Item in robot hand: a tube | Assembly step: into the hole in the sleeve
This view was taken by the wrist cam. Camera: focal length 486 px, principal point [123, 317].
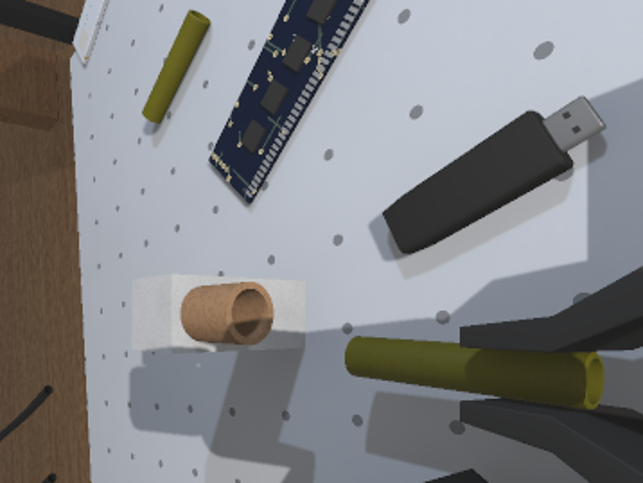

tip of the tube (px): [357, 356]
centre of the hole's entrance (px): [250, 313]
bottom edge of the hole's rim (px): [249, 338]
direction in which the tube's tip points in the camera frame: [-0.52, -0.03, 0.85]
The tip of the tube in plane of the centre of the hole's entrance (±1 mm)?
no
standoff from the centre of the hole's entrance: 10 mm
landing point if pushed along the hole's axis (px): [323, 353]
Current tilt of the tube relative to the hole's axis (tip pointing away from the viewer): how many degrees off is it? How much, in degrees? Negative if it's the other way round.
-2.2
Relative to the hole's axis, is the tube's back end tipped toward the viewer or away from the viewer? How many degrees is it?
2.2 degrees away
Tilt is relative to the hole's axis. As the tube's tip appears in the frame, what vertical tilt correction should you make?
Tip tilted down
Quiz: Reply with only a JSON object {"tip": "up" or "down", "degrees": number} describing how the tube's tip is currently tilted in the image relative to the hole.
{"tip": "up", "degrees": 1.6}
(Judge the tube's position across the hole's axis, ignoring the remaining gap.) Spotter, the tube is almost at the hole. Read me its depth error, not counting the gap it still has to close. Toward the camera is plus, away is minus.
-27 mm
